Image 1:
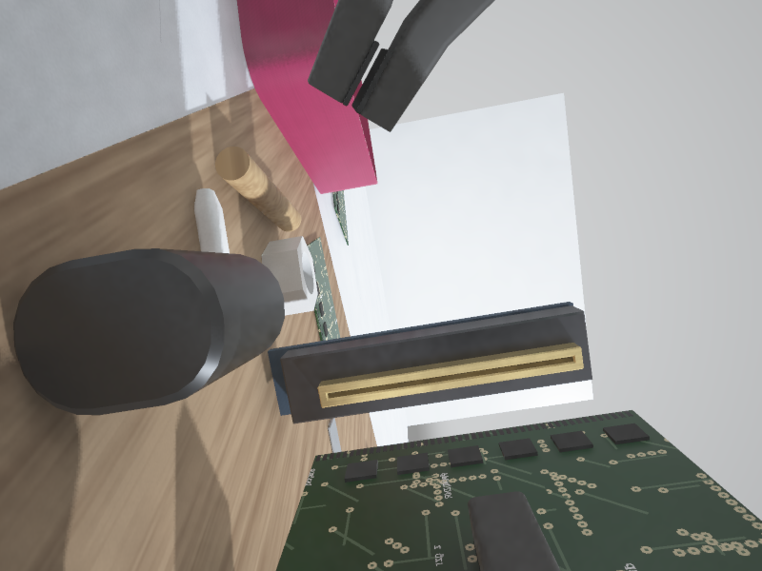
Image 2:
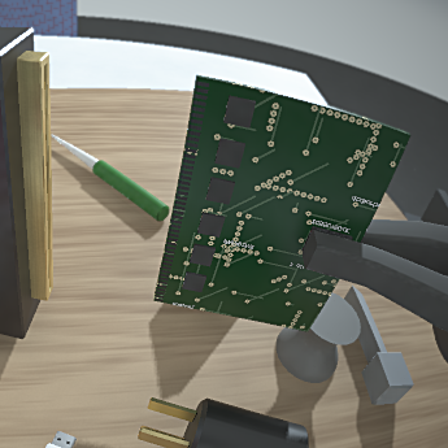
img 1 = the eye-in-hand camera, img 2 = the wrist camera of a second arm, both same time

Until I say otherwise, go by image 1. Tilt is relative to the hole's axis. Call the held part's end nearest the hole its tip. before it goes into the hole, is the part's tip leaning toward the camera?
yes
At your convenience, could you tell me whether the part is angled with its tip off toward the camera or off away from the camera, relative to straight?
Toward
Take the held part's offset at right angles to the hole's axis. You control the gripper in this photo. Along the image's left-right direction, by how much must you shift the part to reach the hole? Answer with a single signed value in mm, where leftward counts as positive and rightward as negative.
+1.4 mm
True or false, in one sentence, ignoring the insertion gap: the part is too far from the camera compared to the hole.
True, it is too far from the camera.
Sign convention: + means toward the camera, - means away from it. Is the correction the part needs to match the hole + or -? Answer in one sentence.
The correction is +.
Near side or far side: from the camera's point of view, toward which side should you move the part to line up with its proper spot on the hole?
Near side
